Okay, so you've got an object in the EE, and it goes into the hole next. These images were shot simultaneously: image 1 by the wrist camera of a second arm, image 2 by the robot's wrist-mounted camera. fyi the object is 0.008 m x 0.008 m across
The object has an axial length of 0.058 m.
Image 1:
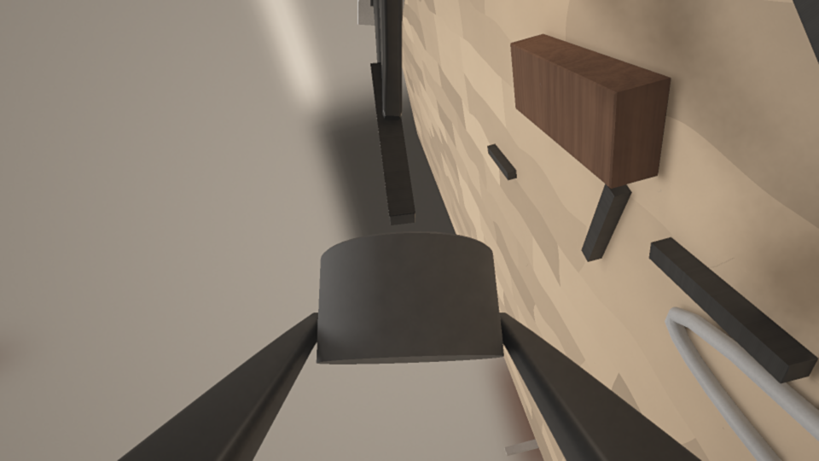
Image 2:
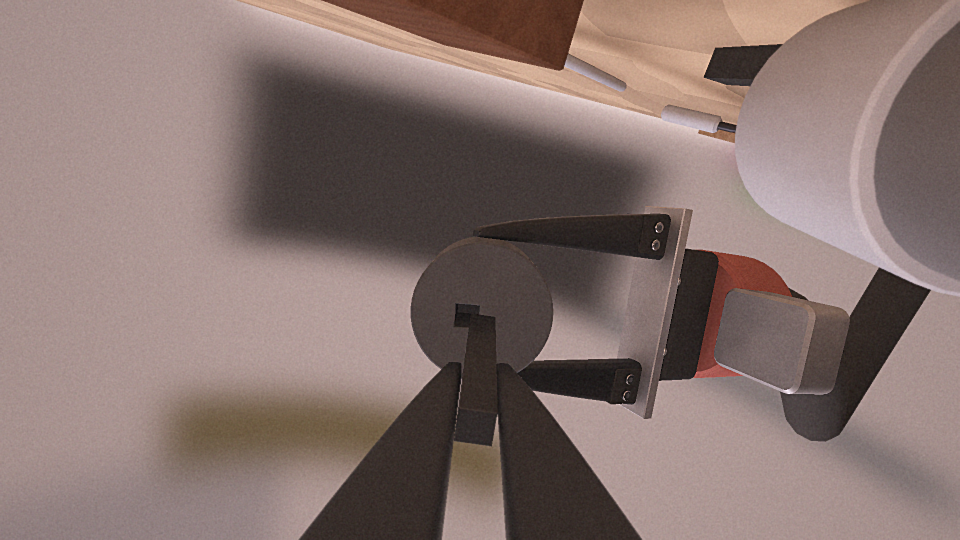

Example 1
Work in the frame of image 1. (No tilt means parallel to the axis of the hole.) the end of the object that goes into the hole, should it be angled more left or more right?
left
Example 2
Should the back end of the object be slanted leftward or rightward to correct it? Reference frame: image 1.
It should be slanted rightward.
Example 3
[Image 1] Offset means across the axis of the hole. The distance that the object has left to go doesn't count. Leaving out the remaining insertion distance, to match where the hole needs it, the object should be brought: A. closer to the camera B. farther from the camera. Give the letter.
B
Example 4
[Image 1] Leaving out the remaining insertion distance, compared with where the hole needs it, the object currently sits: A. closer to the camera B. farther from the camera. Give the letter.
A
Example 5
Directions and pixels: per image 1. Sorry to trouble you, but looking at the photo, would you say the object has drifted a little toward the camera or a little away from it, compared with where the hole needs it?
toward
